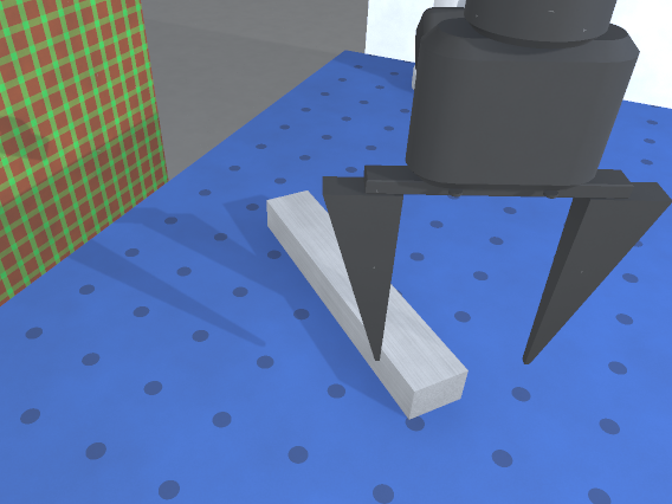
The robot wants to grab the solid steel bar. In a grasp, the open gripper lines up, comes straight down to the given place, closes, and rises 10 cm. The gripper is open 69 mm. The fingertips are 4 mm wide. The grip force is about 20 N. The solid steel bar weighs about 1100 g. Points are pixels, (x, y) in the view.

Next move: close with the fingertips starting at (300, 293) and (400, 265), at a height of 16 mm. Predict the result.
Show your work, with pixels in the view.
Way in: clear.
The fingers overlap it by 6 mm from their tips.
Width at the pads: 31 mm
Once gripped, the pads press on it head-on.
Weight: about 1100 g
Center of mass: (349, 284), 1 mm horizontally from the middle of where it's gripped
The pads can hold that.
Answer: It's held firmly, and lifts cleanly.
